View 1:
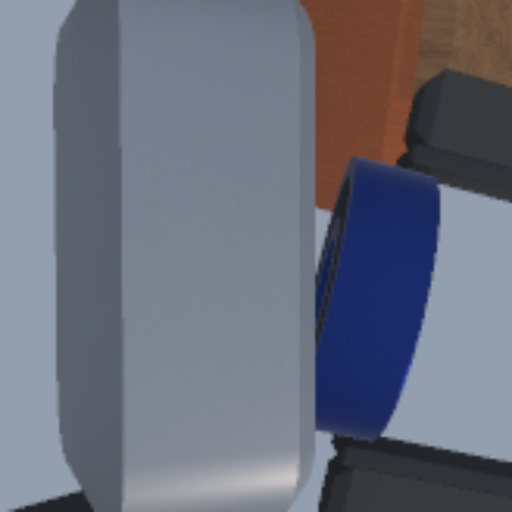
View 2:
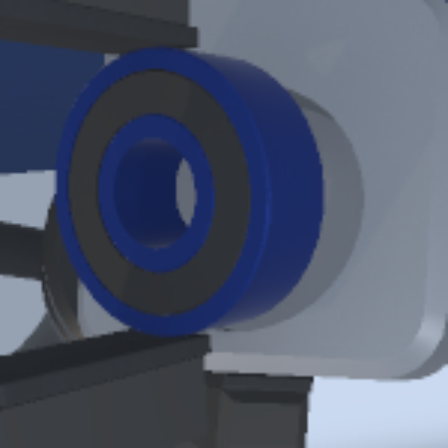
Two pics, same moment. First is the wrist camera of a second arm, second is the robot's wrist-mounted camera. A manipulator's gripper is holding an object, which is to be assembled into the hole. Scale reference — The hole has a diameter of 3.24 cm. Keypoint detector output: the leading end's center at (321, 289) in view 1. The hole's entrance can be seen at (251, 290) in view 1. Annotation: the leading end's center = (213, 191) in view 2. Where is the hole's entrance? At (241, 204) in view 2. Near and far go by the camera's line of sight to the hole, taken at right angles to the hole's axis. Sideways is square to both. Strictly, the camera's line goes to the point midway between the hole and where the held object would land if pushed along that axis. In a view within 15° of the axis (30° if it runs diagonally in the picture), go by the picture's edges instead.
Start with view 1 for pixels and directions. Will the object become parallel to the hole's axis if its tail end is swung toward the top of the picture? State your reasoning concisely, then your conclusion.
Leading end at (321, 289)
10 mm back along its center line: (404, 308)
If it were straight, that would be at (399, 287)
The difference has a component of 20.4 px toward the bottom of the picture
At about 8.36 px/mm, that's 20.4 / 8.36 = 2.4 mm
Its tail end leans asin(2.4 / 10) = 14° that way, so its leading end points toward the top of the picture
Answer: yes
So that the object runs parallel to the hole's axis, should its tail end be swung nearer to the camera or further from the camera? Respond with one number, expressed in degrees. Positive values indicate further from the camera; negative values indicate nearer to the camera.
16
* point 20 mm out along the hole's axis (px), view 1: (412, 287)
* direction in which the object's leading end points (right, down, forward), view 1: [-0.95, -0.23, -0.21]
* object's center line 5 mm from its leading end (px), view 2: (183, 192)
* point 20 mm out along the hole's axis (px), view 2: (166, 168)
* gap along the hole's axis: 8.3 mm
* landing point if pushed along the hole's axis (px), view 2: (241, 204)
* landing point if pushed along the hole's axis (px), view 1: (251, 290)
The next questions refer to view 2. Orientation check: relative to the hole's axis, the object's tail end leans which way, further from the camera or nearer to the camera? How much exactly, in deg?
further, 10°
